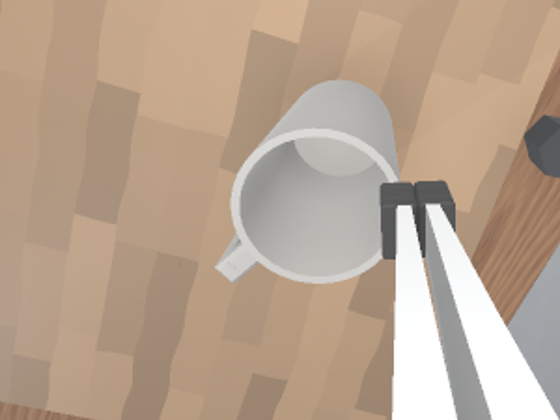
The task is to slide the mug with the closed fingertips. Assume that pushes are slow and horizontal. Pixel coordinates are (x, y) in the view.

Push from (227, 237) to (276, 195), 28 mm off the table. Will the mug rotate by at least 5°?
No.
